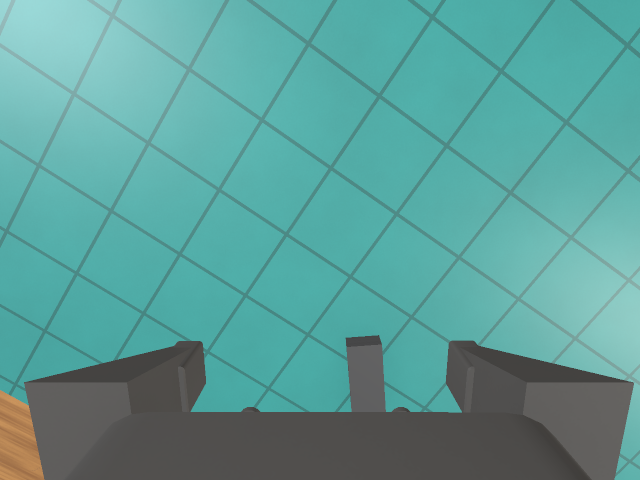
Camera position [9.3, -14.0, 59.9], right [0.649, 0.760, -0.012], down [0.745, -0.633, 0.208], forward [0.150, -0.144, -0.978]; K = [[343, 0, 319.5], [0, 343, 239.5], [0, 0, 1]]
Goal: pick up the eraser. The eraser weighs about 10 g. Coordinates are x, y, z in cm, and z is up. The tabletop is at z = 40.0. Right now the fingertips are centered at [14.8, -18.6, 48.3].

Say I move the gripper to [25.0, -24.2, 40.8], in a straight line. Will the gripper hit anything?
No
